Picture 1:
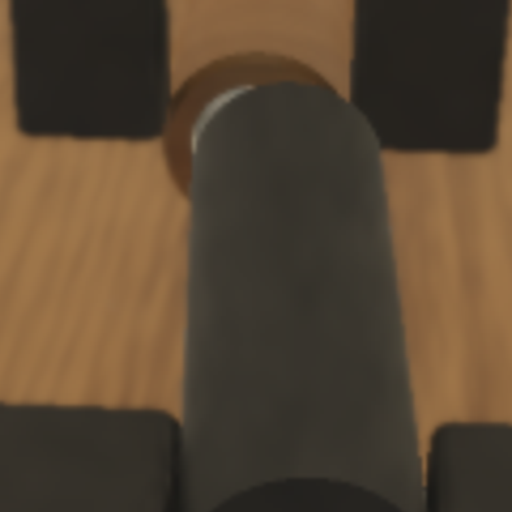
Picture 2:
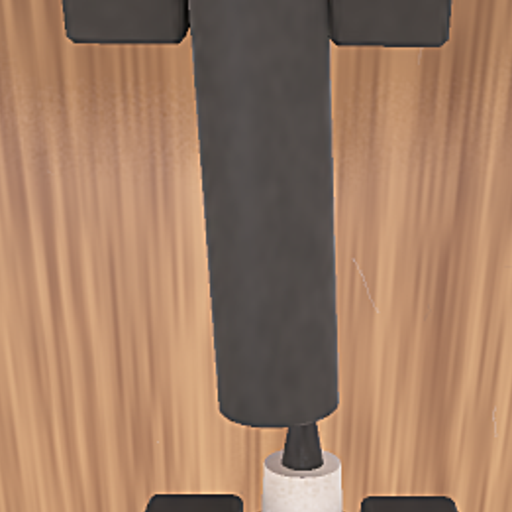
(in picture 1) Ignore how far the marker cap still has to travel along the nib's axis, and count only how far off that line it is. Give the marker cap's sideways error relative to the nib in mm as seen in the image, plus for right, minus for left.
+2.0 mm
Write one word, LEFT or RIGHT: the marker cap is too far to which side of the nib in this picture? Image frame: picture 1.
RIGHT
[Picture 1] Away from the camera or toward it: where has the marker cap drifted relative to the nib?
Toward it
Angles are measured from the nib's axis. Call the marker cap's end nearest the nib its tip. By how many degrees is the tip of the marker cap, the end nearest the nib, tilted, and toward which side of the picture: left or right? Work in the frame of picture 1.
3° to the left
